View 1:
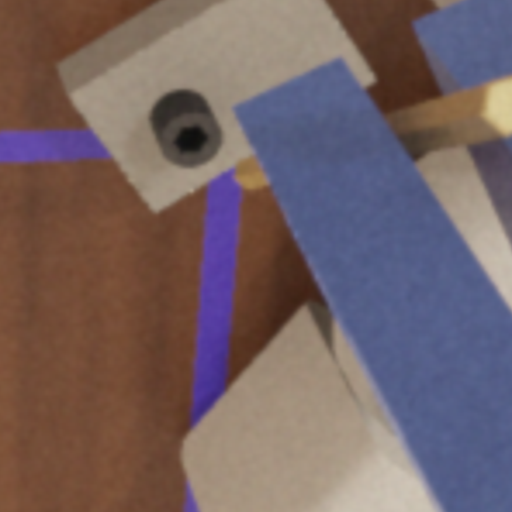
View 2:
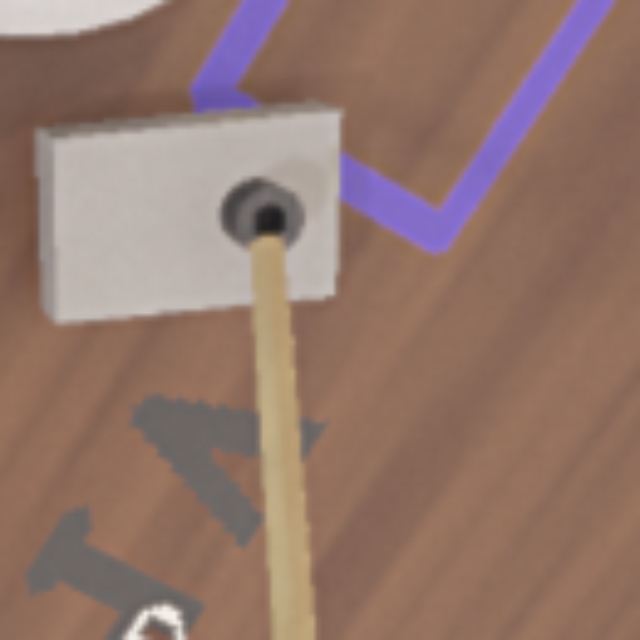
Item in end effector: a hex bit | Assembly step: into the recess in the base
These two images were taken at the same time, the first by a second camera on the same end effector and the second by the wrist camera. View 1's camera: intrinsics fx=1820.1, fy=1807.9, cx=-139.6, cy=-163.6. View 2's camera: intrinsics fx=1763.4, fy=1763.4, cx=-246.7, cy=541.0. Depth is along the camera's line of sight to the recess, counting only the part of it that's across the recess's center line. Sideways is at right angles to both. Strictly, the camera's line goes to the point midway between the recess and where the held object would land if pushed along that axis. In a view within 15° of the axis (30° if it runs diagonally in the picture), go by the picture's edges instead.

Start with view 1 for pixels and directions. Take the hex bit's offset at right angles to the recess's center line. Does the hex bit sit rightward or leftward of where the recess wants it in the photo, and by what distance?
Rightward, 3.7 mm
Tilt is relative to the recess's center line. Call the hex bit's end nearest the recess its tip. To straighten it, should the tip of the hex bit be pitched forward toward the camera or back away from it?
The tip should be pitched forward toward the camera.
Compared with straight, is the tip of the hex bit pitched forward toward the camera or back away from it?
The tip is pitched back away from the camera.
